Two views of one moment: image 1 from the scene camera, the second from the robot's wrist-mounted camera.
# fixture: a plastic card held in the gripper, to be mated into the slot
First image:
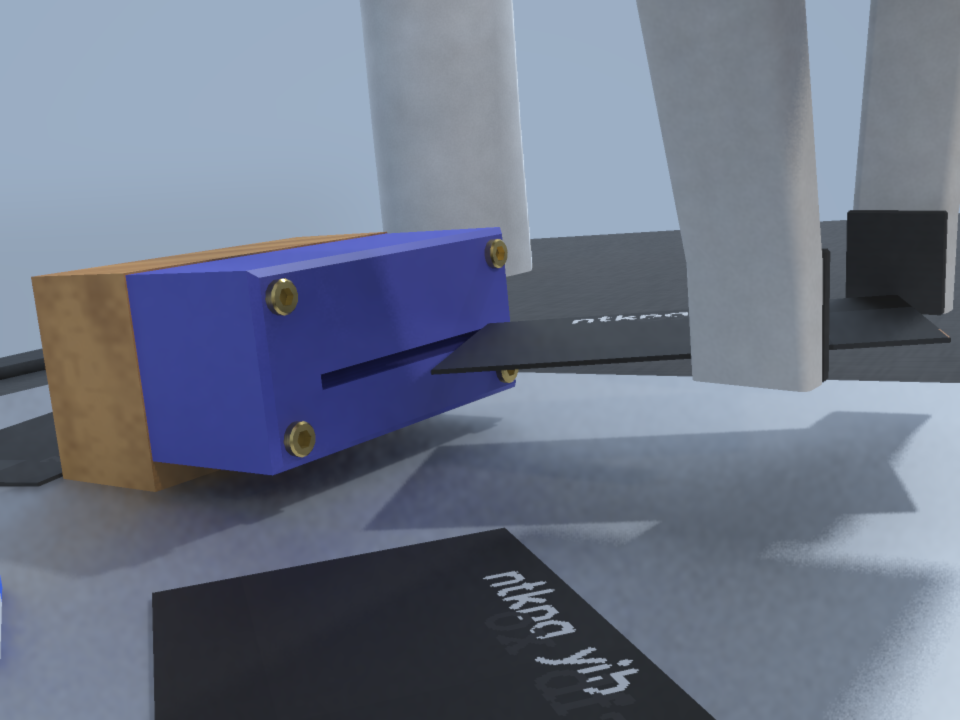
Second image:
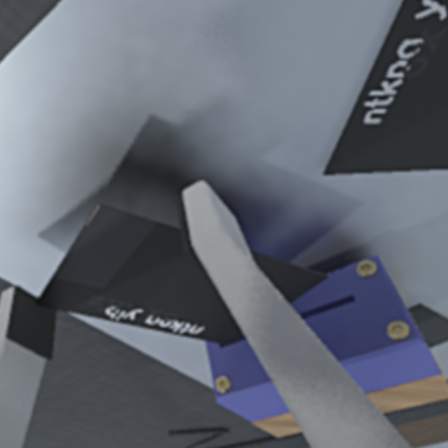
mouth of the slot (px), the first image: (417, 354)
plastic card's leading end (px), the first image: (462, 346)
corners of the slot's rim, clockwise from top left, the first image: (320, 374), (496, 324), (497, 337), (322, 390)
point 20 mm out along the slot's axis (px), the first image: (495, 356)
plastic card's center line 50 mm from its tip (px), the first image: (720, 329)
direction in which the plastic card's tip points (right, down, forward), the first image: [-0.98, 0.06, 0.21]
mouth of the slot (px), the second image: (281, 323)
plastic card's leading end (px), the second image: (273, 314)
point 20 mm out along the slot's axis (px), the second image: (261, 303)
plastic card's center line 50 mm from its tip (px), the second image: (161, 286)
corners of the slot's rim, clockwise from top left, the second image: (218, 342), (352, 294), (355, 301), (220, 348)
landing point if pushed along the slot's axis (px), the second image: (286, 326)
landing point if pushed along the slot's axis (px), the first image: (412, 345)
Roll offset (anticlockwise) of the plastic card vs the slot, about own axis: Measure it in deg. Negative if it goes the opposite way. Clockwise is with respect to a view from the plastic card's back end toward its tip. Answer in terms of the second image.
0.0
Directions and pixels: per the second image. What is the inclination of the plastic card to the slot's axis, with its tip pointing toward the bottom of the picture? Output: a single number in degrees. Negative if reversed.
-1.3
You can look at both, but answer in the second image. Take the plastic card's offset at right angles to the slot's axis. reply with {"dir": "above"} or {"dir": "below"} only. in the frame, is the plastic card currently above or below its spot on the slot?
{"dir": "below"}
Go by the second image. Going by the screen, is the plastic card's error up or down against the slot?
The error is down on the screen.
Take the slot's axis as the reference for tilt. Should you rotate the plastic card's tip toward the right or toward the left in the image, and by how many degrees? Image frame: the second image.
Toward the left, 25.4°
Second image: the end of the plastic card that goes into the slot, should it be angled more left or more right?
left
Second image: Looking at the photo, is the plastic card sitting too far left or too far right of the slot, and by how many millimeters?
Too far right, 1.3 mm
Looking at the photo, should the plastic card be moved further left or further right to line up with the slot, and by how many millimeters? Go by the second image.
Further left, 1.3 mm
